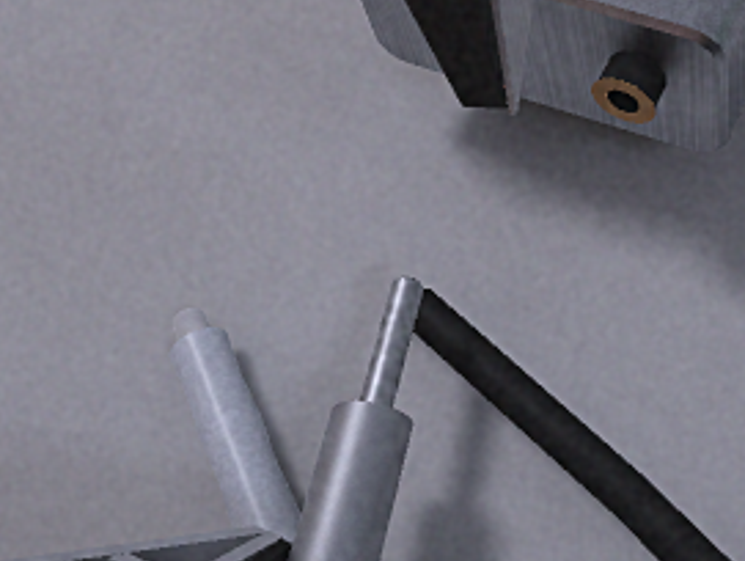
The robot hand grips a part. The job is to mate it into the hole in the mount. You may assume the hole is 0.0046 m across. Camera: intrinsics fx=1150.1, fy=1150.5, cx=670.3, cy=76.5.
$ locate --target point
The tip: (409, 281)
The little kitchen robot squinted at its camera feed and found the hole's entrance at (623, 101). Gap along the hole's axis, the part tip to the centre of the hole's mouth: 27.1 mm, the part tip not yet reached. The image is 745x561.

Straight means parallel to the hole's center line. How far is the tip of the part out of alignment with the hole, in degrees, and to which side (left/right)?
13.9 degrees, left
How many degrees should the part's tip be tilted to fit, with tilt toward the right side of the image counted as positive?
13.9°
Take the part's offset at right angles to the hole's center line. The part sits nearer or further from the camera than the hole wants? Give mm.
Further, 19.6 mm.
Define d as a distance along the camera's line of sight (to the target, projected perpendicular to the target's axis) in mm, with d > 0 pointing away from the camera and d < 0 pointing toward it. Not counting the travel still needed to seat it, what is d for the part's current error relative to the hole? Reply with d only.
19.6
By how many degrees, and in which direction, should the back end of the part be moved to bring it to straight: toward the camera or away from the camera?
8.1°, away from the camera
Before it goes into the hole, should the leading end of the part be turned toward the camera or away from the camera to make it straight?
toward
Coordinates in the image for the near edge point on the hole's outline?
(628, 93)
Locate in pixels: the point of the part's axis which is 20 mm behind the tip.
(368, 433)
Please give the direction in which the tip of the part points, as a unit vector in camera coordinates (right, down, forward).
[0.10, -0.78, 0.62]
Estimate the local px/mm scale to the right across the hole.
7.9
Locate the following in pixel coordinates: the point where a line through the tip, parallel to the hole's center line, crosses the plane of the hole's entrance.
(503, 117)
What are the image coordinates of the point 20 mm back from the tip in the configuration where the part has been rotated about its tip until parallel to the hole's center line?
(326, 426)
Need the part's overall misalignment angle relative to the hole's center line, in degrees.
16.0
